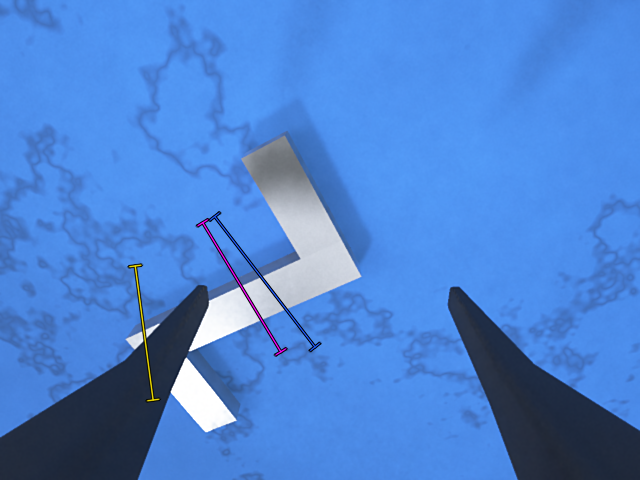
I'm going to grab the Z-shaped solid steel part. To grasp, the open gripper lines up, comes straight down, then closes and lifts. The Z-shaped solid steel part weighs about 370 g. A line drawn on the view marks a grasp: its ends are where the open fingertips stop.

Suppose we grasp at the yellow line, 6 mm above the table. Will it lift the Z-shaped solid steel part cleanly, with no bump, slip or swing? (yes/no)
no
